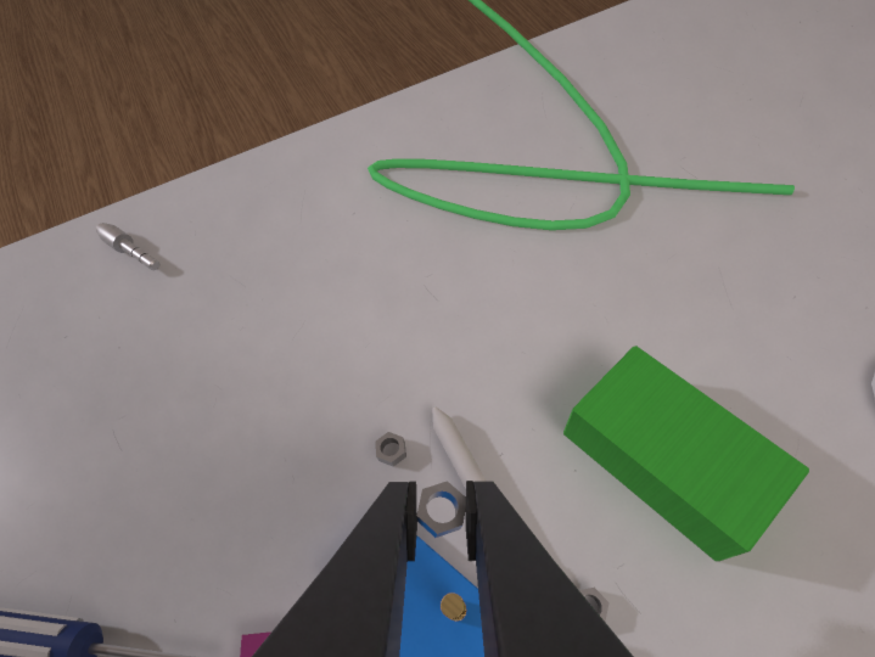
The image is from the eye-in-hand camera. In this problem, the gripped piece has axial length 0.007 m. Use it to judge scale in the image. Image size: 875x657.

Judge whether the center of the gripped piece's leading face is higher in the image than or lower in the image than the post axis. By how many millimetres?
23 mm higher
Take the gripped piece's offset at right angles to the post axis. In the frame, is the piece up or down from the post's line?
It's up from the line in the frame.
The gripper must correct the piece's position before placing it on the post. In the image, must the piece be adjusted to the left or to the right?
To the right
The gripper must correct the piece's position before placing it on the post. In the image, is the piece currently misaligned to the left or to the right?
To the left
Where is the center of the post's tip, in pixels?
(452, 605)
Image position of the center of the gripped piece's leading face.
(440, 512)
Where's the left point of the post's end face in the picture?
(440, 605)
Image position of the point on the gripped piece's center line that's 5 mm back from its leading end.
(441, 508)
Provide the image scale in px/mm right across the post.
3.0
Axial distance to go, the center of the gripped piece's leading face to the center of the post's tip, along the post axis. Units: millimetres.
Unclear from nearly end-on: roughly 25 to 44 mm. A look from the side would help.
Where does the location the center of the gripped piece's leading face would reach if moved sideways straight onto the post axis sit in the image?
(445, 597)
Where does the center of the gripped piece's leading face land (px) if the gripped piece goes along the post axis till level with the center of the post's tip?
(448, 535)
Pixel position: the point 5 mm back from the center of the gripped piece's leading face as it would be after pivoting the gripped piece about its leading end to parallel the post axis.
(439, 508)
